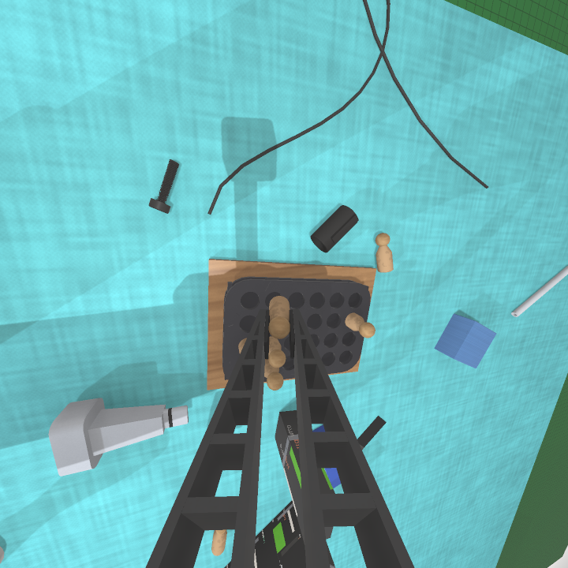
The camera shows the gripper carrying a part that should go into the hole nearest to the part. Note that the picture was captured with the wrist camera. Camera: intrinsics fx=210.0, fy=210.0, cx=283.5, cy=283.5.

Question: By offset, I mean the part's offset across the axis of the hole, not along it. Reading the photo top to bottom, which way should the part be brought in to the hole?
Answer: Toward the bottom
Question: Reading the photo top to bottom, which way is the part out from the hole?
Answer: Toward the top
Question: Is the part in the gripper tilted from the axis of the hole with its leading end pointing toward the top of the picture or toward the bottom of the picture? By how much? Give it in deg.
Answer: up, 6.2°
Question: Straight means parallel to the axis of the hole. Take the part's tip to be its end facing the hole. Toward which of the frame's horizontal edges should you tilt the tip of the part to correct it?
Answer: Toward the bottom edge
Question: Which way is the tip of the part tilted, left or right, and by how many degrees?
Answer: Right, 15.6 degrees
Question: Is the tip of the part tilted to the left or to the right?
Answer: The tip is tilted to the right.
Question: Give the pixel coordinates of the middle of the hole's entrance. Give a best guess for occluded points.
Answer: [274, 300]
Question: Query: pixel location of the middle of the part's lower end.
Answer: [279, 304]
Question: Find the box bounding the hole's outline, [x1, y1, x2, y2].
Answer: [265, 292, 283, 309]
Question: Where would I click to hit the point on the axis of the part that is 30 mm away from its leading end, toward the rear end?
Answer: [279, 328]
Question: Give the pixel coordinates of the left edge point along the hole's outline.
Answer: [265, 301]
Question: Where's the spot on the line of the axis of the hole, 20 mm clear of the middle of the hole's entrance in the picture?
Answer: [281, 310]
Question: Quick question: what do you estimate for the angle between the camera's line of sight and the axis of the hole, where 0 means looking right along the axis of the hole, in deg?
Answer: 22.9°
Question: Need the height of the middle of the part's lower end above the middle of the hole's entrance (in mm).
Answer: 14.8 mm
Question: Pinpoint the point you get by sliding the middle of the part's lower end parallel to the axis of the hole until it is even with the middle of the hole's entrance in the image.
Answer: [273, 298]
